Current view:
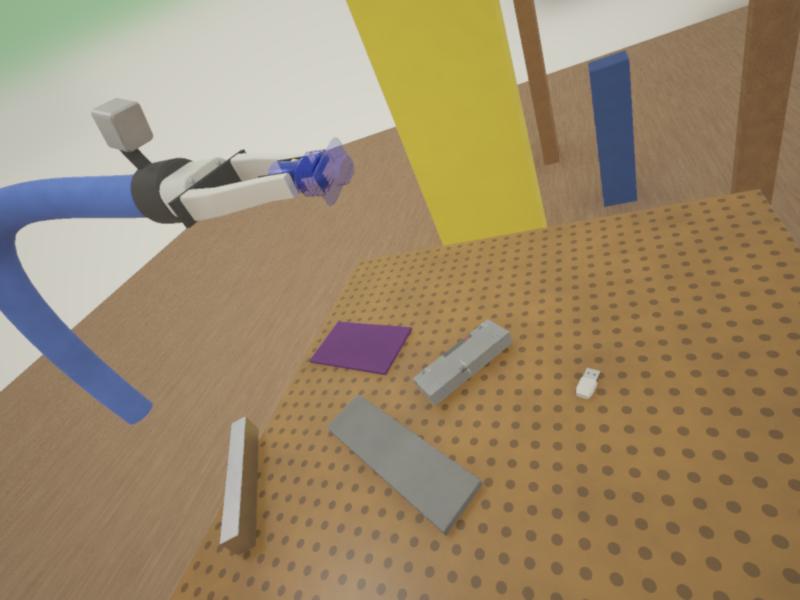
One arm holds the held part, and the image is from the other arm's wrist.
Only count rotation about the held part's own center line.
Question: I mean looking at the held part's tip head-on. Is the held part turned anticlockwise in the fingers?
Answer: Yes
